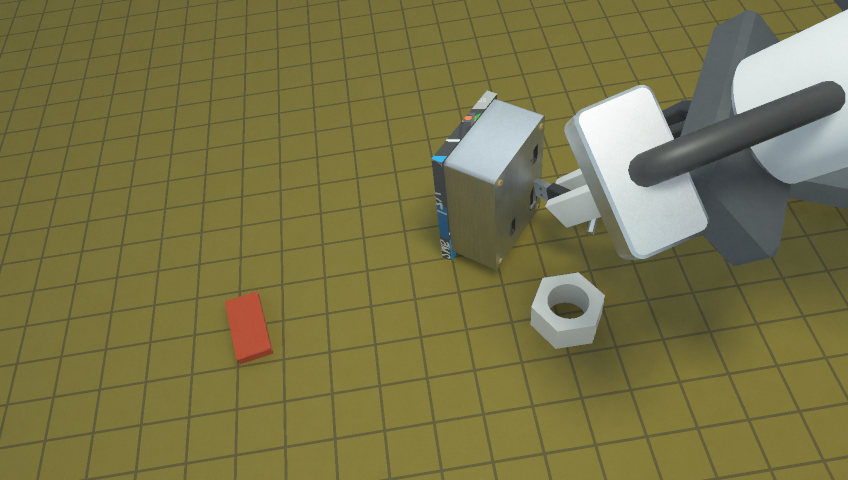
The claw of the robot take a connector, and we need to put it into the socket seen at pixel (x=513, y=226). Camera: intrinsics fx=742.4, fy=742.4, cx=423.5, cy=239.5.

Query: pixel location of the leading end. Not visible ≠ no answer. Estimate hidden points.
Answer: [536, 186]
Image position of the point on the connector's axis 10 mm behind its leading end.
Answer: [548, 192]
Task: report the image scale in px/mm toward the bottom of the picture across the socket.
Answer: 1.6
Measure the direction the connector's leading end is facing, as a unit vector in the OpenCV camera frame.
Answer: [-0.65, -0.39, 0.65]
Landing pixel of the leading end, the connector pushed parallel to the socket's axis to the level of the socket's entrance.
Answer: [532, 185]
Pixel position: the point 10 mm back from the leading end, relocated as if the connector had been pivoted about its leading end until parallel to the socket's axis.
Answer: [551, 192]
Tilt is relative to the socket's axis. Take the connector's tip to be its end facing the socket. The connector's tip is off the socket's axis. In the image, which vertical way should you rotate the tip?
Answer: Down
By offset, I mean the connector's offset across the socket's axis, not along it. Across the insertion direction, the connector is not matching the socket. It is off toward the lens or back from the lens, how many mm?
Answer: Back from the lens, 5 mm.
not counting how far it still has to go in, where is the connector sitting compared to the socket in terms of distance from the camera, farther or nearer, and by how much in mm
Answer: farther, 5 mm
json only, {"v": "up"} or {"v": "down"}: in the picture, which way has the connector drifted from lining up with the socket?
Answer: {"v": "up"}
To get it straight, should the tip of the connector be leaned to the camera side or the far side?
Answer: Lean it 18° to the camera side.
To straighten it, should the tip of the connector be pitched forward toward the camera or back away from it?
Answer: The tip should be pitched forward toward the camera.
